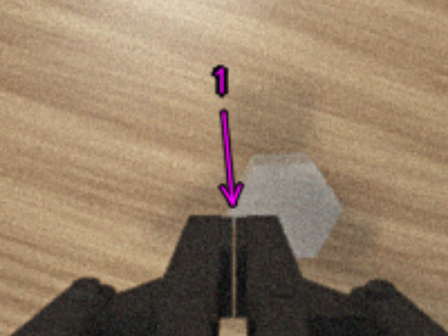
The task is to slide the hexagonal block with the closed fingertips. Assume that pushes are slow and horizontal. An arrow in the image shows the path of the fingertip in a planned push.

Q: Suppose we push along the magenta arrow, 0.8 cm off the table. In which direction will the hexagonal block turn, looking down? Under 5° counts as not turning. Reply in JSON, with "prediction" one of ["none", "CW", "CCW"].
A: {"prediction": "CCW"}
